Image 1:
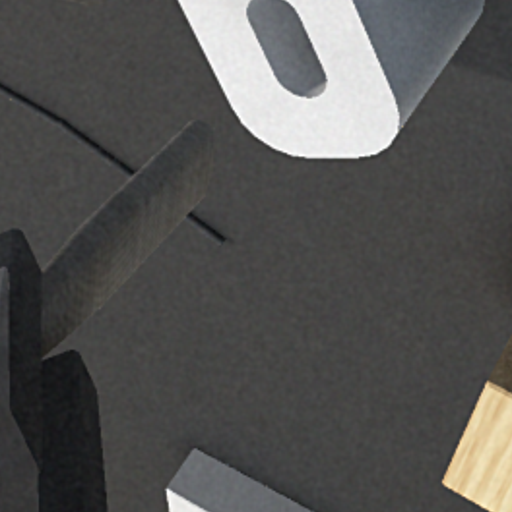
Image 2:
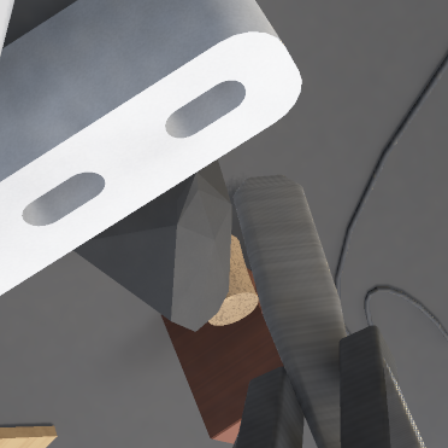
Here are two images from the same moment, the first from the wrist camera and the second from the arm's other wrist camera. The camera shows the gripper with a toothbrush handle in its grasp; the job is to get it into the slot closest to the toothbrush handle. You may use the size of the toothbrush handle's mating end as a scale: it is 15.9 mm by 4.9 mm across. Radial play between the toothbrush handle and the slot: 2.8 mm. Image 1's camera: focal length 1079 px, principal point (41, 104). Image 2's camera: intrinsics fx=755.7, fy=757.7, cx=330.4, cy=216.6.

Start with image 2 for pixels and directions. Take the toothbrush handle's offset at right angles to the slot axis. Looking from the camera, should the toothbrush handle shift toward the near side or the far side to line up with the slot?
Near side
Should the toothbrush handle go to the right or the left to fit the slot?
It should go to the left.
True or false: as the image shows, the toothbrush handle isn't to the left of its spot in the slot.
True
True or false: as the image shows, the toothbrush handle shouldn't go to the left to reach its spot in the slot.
False
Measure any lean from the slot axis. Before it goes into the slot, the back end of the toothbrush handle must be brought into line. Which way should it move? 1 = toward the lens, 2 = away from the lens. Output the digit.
2
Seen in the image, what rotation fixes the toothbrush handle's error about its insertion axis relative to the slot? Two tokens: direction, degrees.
anticlockwise 30
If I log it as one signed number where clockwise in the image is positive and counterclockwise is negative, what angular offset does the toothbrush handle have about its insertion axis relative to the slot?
30°
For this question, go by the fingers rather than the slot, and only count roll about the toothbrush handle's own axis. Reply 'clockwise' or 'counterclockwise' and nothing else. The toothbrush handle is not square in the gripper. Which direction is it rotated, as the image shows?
clockwise
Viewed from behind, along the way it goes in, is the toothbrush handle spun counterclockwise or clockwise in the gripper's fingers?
clockwise
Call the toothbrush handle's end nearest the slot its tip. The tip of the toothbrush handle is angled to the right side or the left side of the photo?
It is angled to the right side.
